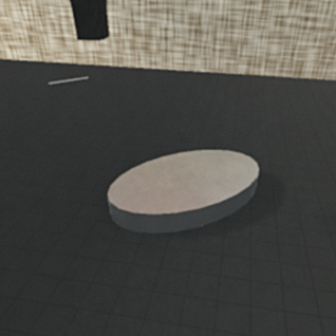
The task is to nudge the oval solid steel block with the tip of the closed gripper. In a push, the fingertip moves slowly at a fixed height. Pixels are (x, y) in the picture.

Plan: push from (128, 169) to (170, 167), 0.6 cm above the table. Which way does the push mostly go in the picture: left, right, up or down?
right

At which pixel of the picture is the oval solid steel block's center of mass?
(188, 185)

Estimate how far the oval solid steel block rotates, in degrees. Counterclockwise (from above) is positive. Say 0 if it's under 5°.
-15
